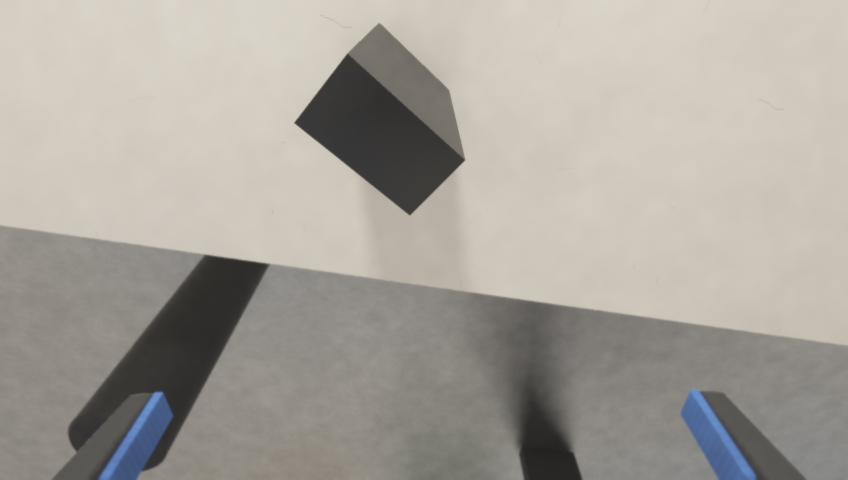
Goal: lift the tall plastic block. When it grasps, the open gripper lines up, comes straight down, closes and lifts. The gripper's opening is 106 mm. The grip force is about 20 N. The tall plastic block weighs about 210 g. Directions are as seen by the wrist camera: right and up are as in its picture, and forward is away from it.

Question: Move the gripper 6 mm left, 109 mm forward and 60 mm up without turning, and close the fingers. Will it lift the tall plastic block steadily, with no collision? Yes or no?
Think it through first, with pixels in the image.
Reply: Open fingertips: [292, 181] and [528, 180]
Their height above the table: 103 mm
Way in: clear.
The fingers overlap it by 24 mm from their tips.
They meet a corner or a slope.
That's too steep for friction to hold.
Answer: No

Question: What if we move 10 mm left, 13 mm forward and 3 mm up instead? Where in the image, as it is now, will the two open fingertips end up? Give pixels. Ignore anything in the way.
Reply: [160, 368] and [610, 366]

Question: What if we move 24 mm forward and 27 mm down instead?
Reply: [221, 472] and [630, 470]

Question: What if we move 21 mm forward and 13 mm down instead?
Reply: [217, 424] and [634, 422]

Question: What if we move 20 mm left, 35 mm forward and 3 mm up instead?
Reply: [168, 347] and [540, 345]

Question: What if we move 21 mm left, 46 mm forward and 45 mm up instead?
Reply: [185, 202] and [528, 200]

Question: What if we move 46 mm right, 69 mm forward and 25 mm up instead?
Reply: [406, 263] and [700, 262]

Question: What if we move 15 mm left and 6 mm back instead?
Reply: [74, 415] and [625, 412]
